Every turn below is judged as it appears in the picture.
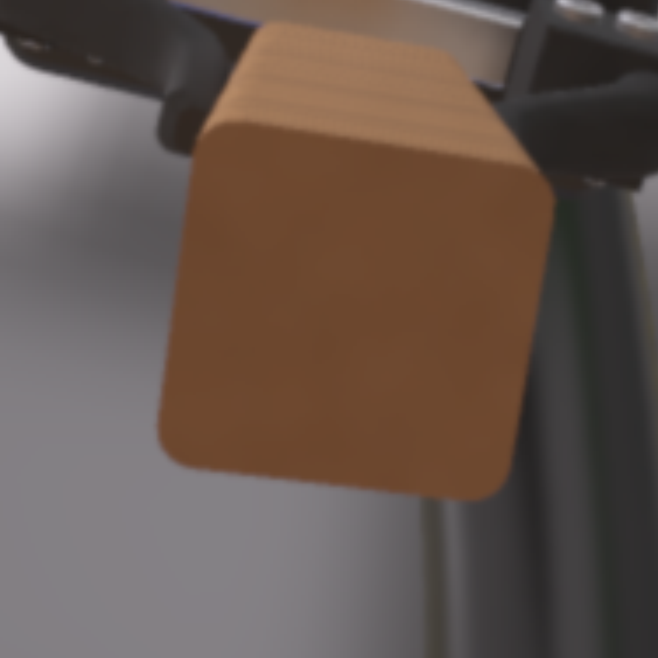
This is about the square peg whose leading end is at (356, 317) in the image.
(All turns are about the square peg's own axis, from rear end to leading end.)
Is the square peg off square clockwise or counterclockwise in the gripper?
counterclockwise
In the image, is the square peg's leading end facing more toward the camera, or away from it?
toward
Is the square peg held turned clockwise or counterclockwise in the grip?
counterclockwise
